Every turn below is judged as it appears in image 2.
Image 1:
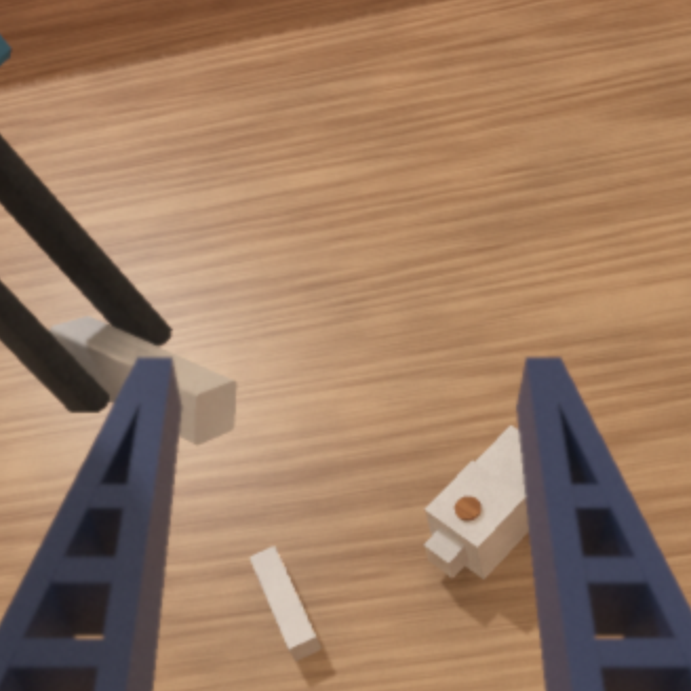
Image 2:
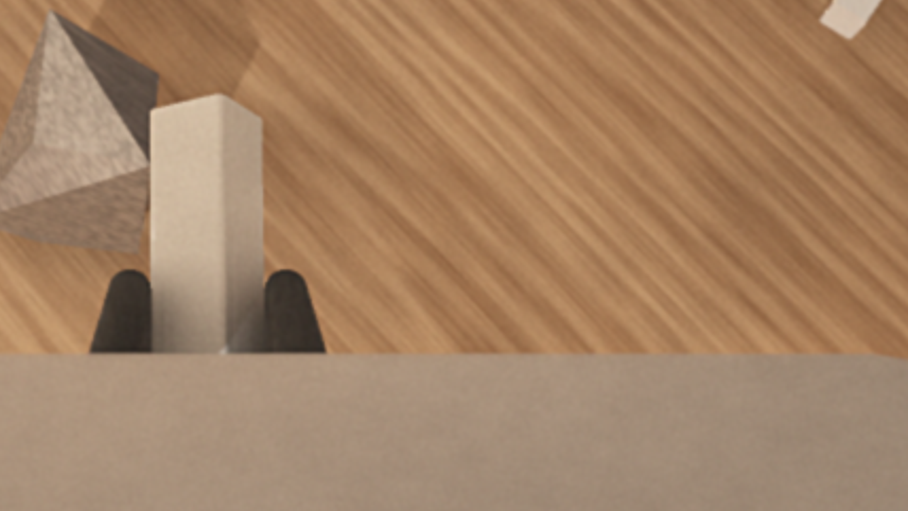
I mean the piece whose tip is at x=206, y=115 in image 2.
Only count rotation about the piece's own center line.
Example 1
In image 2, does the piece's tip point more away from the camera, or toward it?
away
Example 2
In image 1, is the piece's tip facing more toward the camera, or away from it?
toward
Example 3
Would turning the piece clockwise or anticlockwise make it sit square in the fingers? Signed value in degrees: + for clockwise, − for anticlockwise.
31
